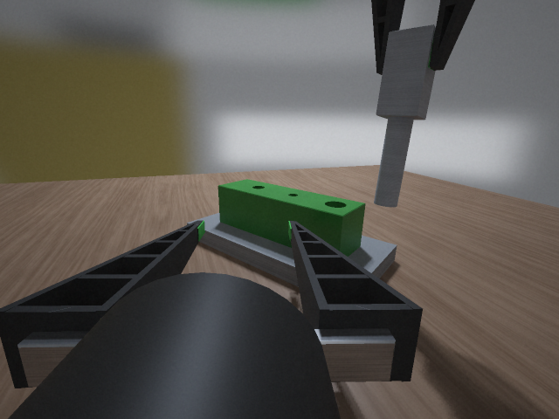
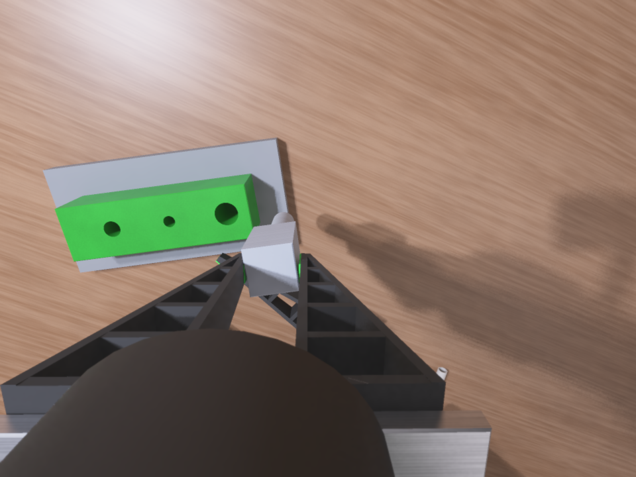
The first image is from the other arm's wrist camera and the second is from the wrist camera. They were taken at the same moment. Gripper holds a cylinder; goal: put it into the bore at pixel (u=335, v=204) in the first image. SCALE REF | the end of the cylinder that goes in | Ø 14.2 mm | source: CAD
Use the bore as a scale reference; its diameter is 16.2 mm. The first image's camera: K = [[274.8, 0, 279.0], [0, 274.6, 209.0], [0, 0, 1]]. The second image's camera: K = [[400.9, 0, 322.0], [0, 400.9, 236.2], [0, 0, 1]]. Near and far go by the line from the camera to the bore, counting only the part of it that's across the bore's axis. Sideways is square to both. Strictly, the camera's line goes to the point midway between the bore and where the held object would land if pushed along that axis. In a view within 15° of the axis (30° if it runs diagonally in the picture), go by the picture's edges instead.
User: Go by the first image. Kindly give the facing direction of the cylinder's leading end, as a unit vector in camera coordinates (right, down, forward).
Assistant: [-0.08, 0.96, 0.25]
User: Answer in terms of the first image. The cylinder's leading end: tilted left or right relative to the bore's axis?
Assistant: left
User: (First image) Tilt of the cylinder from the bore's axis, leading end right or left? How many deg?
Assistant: 2° left
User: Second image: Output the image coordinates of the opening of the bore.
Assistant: x=226, y=214
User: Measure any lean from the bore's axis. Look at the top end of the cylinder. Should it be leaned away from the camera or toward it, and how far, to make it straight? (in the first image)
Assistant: Toward the camera, 5 degrees
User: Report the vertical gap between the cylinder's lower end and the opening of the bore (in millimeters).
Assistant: 10
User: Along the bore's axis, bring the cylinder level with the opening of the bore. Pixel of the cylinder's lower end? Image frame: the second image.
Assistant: x=284, y=218
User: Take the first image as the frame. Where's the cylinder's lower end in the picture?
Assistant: x=385, y=204
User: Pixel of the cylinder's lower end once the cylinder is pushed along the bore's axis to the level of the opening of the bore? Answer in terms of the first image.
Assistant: x=383, y=219
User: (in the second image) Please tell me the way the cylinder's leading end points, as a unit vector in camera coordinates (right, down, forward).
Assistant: [-0.04, -0.25, 0.97]
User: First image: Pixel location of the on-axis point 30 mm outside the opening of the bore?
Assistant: x=338, y=164
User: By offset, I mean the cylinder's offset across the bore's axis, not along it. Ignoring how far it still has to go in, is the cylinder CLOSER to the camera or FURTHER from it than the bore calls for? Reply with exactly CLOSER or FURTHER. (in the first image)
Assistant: CLOSER
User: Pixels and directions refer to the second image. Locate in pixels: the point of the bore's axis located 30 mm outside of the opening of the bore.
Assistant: x=217, y=227
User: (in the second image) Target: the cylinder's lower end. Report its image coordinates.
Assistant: x=283, y=222
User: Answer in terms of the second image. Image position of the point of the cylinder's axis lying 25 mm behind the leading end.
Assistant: x=281, y=231
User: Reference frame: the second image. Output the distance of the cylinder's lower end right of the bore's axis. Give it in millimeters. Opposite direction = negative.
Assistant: +38
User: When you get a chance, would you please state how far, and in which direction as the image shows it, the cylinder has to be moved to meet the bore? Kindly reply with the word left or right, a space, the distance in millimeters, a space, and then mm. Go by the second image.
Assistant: left 38 mm
